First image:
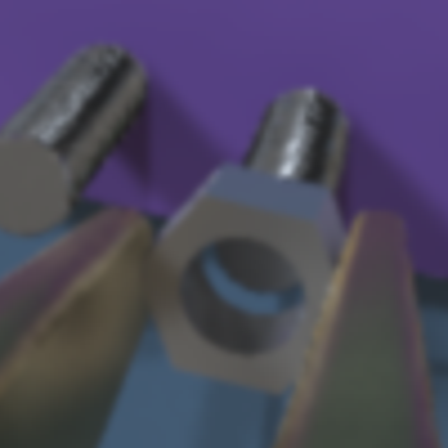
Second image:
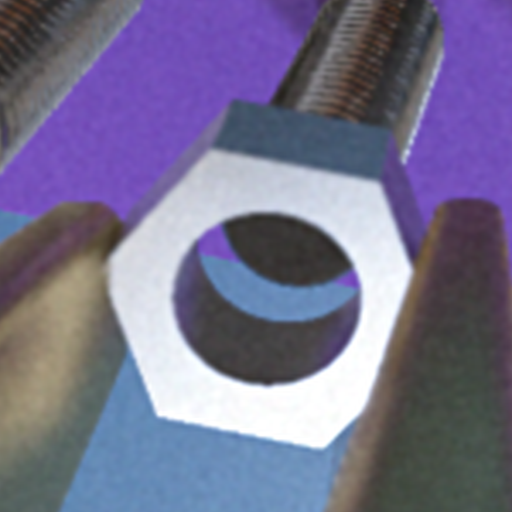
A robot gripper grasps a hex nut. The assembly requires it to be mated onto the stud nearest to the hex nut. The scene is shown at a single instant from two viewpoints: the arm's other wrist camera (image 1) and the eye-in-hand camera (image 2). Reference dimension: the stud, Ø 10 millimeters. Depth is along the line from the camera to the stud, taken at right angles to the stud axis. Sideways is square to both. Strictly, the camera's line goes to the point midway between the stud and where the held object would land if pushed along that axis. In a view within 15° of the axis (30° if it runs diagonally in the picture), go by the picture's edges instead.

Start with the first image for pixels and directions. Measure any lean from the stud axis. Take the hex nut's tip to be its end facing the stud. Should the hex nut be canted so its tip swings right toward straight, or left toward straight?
Left

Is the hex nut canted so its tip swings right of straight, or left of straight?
Right

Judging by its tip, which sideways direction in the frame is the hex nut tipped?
Right
